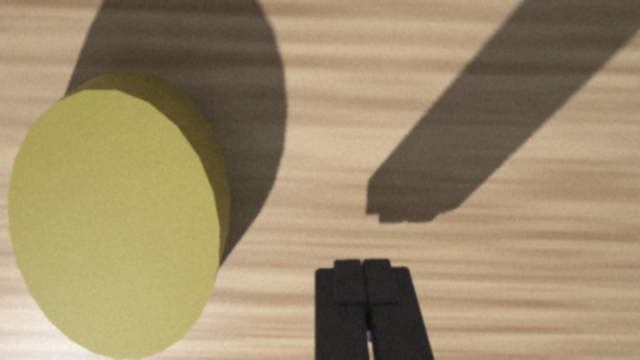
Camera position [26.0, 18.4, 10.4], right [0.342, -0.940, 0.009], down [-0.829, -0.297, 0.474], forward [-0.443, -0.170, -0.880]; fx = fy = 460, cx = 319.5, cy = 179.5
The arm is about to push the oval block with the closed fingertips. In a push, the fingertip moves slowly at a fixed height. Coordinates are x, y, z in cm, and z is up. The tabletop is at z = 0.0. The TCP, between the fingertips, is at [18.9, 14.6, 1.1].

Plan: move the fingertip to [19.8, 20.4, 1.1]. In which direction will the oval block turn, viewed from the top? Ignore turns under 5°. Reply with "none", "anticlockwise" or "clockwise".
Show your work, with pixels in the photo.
The push goes from [361, 278] to [139, 183].
In the photo, it goes mostly left.
The center of mass is at [127, 228]. Projected to the push's height, it's at [122, 236].
The push's line passes above the center of mass.
Pushing left, above the center of mass, turns it counterclockwise.
Answer: anticlockwise
